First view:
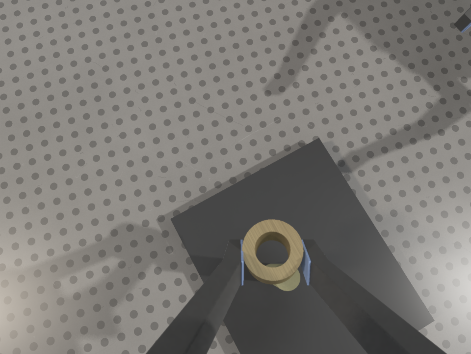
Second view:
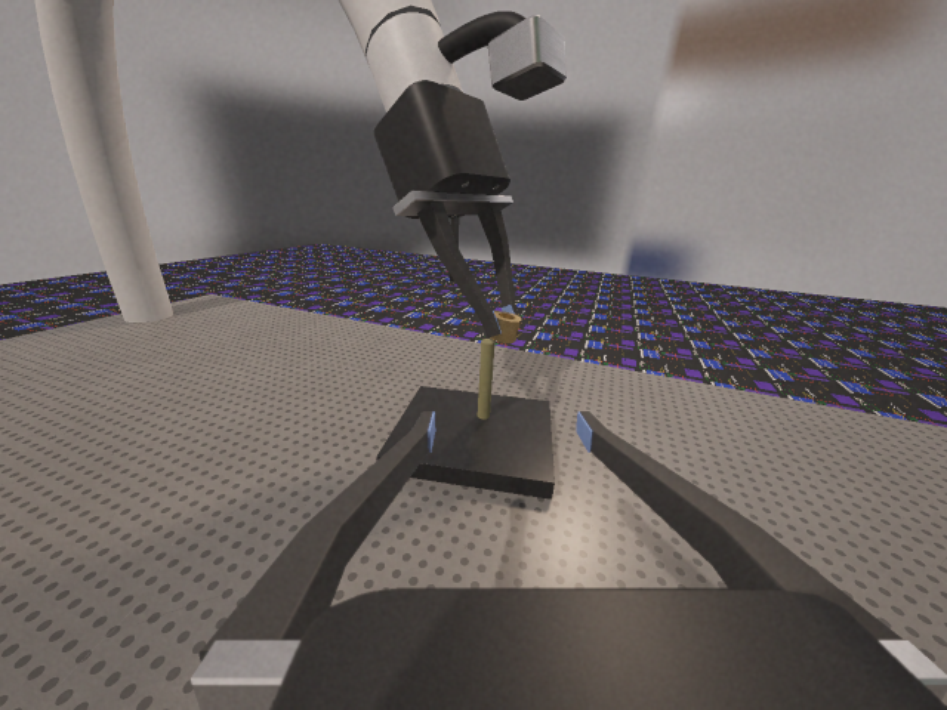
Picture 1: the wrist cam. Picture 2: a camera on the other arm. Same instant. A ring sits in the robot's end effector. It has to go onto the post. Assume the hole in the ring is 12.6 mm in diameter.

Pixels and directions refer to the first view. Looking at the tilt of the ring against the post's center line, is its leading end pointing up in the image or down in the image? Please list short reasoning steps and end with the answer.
Leading end at (272, 256)
10 mm back along its center line: (272, 252)
If it were straight, that would be at (274, 255)
The difference has a component of 3.4 px up in the image
At about 2.77 px/mm, that's 3.4 / 2.77 = 1.2 mm
Its back end leans asin(1.2 / 10) = 7° that way, so its leading end points down in the image
=> down

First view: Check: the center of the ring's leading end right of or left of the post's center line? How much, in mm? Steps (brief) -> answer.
Leading end at (272, 256), post at (287, 277)
Gap along the axis ≈ 3.5 mm
Pushed straight on, it lands at (271, 256)
Its miss has a component of 15.4 px left
Scale that way ≈ 2.5 px/mm
Offset = 15.4 / 2.5 = 6.2 mm
=> left, 6.2 mm

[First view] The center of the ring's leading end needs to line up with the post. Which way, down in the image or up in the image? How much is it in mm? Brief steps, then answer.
Leading end at (272, 256), post at (287, 277)
Gap along the axis ≈ 3.5 mm
Pushed straight on, it lands at (271, 256)
Its miss has a component of 20.9 px up in the image
Scale that way ≈ 2.57 px/mm
Offset = 20.9 / 2.57 = 8.1 mm
=> down, 8.1 mm

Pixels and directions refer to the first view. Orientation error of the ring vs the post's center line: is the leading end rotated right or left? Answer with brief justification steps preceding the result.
Leading end at (272, 256)
10 mm back along its center line: (272, 252)
If it were straight, that would be at (274, 255)
The difference has a component of 2.1 px left
At about 2.71 px/mm, that's 2.1 / 2.71 = 0.8 mm
Its back end leans asin(0.8 / 10) = 5° that way, so its leading end points right
=> right
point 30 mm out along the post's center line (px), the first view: (299, 280)
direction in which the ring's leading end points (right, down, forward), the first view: [0.08, 0.34, 0.94]
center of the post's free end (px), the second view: (488, 341)
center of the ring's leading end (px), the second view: (501, 337)
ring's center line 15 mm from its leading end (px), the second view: (506, 319)
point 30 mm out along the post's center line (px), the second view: (490, 302)
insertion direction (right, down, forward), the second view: [-0.04, 0.91, 0.41]
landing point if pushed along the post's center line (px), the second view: (501, 342)

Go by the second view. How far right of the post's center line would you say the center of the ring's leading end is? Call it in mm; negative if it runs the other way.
10.2

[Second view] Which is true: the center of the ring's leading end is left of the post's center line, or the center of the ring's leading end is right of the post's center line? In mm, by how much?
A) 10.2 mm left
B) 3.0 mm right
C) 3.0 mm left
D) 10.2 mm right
D
